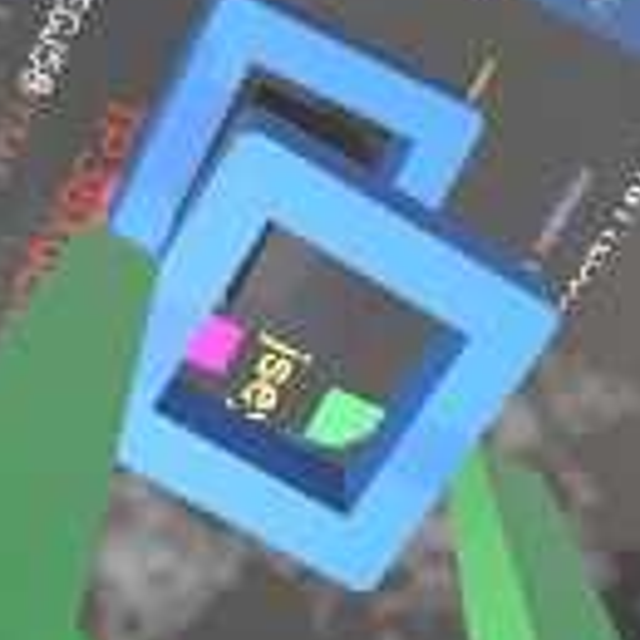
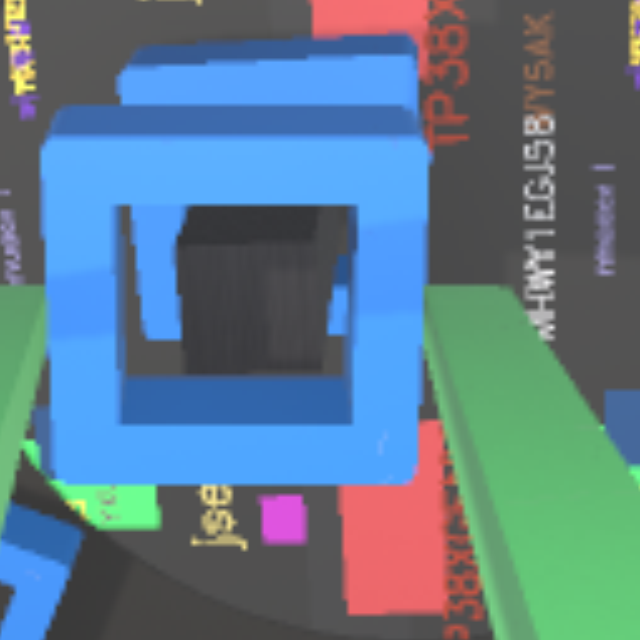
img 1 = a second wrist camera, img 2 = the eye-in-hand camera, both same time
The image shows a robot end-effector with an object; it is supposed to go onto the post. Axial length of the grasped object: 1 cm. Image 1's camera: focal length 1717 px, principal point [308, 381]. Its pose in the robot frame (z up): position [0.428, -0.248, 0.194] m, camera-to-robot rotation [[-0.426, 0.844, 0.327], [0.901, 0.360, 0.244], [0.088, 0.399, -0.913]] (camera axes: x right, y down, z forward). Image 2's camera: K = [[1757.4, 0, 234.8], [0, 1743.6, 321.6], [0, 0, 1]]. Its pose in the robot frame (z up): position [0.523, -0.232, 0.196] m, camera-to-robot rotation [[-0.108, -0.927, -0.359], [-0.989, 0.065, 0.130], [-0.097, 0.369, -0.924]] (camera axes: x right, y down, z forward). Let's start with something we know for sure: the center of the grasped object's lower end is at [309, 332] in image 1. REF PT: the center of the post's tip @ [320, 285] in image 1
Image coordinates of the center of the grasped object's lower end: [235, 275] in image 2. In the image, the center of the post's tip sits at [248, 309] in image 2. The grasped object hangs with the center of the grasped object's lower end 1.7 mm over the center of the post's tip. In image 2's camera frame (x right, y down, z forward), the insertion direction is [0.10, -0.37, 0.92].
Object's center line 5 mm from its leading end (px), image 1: [309, 352]
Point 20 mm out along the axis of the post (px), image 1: [345, 376]
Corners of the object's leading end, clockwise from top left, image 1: [249, 97], [549, 278], [363, 545], [75, 385]
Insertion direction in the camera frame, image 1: [-0.09, -0.40, 0.91]
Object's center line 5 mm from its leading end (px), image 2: [235, 296]
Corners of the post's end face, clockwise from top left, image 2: [173, 246], [314, 241], [322, 371], [185, 375]
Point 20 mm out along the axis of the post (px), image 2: [224, 404]
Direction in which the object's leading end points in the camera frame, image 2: [0.00, -0.36, 0.93]
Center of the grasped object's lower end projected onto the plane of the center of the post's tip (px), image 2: [237, 269]
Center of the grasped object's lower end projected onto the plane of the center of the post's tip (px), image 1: [307, 325]
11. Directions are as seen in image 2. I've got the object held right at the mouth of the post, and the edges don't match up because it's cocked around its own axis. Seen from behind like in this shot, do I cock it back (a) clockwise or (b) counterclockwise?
b
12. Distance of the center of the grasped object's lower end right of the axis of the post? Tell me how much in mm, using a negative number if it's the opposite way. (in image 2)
-1.8
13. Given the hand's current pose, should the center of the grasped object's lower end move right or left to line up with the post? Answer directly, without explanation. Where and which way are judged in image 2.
Right
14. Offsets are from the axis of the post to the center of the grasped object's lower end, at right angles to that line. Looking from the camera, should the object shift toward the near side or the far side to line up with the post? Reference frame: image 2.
Far side
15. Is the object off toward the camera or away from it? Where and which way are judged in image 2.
toward
